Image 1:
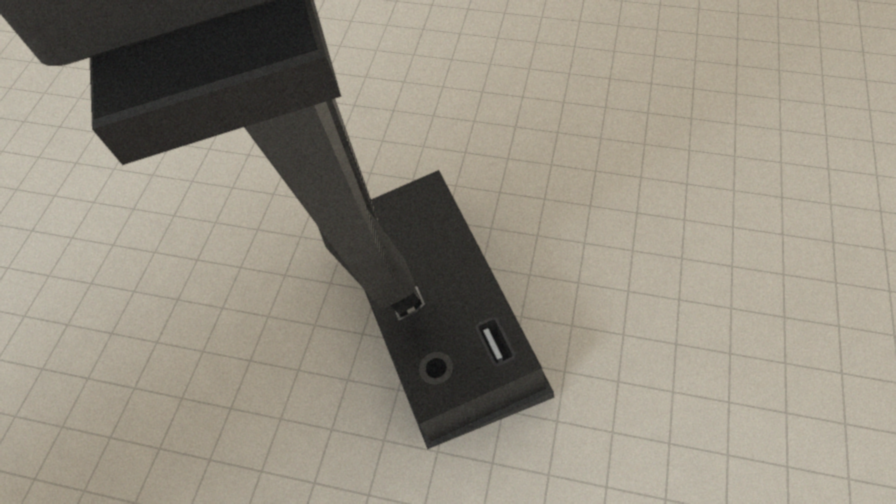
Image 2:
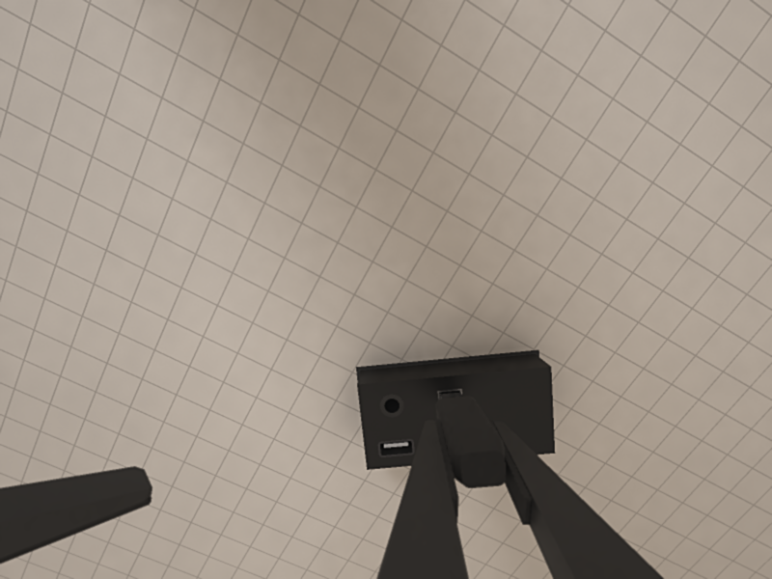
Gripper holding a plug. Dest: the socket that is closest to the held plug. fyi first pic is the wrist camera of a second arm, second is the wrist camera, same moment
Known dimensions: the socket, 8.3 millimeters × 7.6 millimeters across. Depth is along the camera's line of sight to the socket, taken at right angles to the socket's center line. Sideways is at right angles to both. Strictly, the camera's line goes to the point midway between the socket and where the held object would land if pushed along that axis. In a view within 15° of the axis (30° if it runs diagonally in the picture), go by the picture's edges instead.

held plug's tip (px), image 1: (405, 298)
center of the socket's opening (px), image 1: (407, 301)
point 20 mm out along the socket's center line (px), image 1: (391, 267)
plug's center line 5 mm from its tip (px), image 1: (399, 291)
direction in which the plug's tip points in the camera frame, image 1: [0.28, 0.45, 0.85]
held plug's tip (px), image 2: (451, 402)
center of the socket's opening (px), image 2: (450, 400)
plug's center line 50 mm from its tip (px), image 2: (480, 464)
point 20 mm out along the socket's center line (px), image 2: (460, 425)
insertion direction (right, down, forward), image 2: [0.01, -0.13, 0.99]
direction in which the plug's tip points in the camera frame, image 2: [0.03, -0.01, 1.00]
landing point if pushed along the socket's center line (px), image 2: (450, 400)
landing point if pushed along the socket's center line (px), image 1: (407, 301)
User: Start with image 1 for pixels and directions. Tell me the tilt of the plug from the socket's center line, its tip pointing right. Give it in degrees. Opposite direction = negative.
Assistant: +7
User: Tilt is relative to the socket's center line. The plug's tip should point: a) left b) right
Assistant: a
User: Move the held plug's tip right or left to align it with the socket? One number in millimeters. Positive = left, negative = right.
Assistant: -0.1
